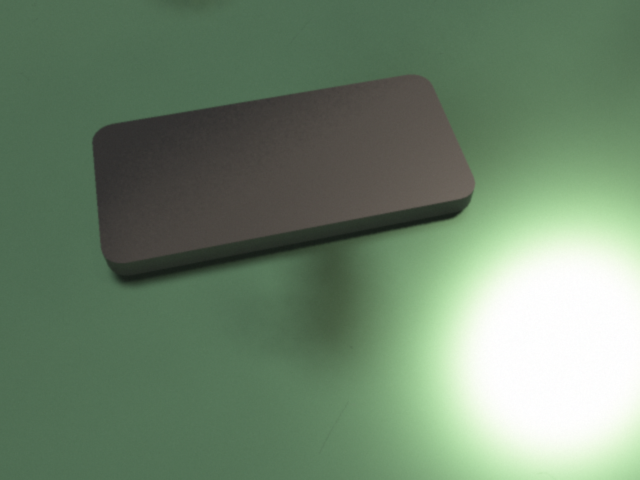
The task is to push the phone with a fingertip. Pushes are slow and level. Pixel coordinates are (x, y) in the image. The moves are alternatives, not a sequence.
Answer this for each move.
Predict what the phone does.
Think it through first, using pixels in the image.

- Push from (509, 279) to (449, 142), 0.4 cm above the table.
Center of mass: (280, 166)
Looking along the push, its line passes 6.8 cm right of the center of mass.
Pushing on the right turns it counterclockwise.
Answer: It slides, and turns counterclockwise by about 20° (seen from above).

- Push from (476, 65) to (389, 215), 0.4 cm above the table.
Center of mass: (280, 166)
Looking along the push, its line passes 4.7 cm left of the center of mass.
Pushing on the left turns it clockwise.
Answer: It slides, and turns clockwise by about 25° (seen from above).

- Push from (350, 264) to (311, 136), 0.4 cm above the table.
Center of mass: (280, 166)
Looking along the push, its line passes 1.5 cm right of the center of mass.
Pushing on the right turns it counterclockwise.
Answer: It slides, and turns counterclockwise by about 20° (seen from above).
